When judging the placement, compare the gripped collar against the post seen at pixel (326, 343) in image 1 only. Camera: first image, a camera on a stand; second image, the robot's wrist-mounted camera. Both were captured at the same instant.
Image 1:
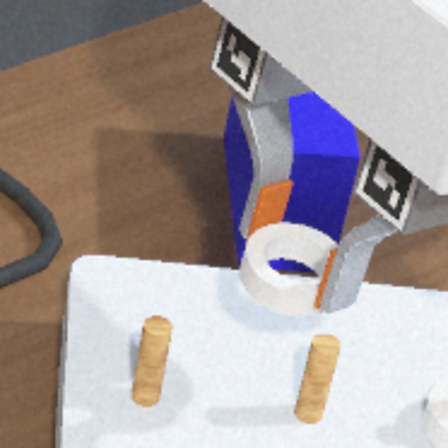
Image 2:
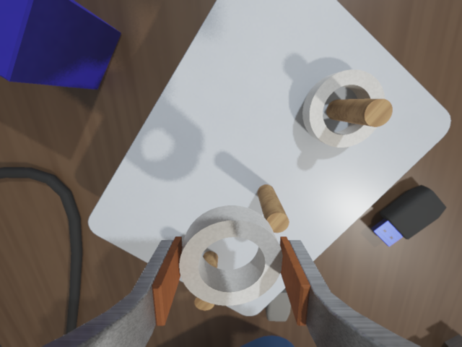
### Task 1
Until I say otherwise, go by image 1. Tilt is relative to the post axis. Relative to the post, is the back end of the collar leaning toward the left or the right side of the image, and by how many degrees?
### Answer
Toward the right side, 3.9 degrees

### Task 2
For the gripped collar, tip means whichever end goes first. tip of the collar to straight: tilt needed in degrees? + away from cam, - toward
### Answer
-2.9°

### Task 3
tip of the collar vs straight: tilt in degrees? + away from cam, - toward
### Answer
+2.9°

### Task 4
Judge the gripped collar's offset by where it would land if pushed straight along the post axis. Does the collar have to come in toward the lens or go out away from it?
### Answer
in

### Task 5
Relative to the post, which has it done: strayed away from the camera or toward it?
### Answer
away

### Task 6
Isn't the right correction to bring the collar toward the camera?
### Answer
Yes

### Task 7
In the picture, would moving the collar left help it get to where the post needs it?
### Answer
No

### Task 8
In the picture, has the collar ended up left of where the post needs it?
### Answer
Yes

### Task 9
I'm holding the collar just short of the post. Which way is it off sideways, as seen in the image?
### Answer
Left.
